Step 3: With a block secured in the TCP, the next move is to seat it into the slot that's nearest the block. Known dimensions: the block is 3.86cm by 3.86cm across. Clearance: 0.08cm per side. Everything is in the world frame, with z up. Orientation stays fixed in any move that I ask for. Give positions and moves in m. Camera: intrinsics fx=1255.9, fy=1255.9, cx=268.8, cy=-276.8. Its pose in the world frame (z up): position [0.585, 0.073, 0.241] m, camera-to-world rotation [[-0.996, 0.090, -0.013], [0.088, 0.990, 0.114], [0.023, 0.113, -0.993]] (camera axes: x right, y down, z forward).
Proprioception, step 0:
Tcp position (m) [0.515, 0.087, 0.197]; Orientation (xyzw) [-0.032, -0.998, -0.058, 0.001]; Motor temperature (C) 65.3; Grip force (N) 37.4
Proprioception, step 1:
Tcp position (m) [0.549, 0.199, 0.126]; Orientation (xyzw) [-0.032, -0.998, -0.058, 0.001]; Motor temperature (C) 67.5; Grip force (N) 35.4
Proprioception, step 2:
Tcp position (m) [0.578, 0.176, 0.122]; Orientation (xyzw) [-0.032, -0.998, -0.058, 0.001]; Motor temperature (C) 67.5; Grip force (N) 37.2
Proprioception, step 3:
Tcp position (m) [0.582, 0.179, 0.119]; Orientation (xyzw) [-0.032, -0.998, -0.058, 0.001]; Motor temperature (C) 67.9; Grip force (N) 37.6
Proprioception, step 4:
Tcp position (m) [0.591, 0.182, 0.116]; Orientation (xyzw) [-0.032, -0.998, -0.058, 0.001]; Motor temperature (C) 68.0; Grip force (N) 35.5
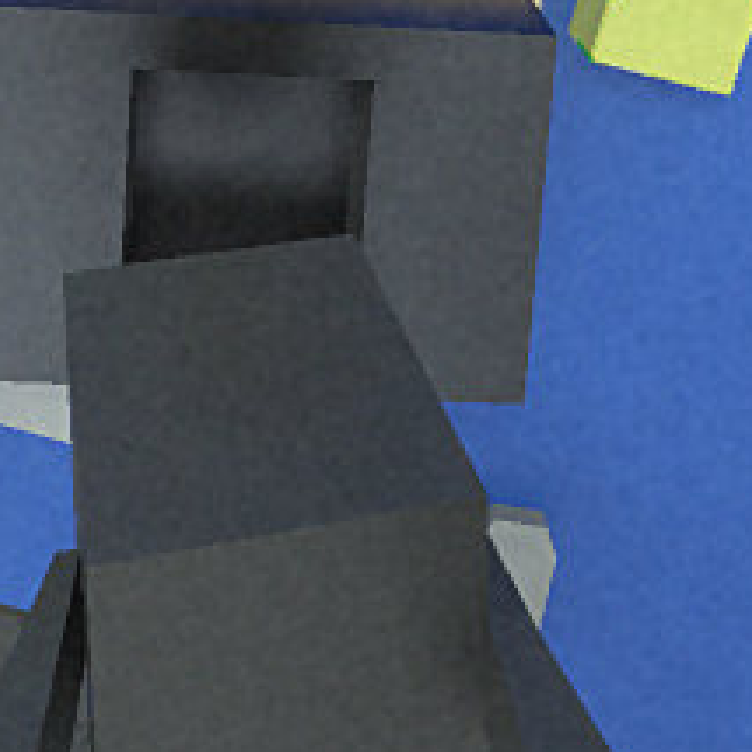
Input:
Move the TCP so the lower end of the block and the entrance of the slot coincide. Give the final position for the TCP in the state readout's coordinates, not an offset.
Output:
[0.586, 0.177, 0.072]
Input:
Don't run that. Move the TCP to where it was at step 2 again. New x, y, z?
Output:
[0.578, 0.176, 0.122]
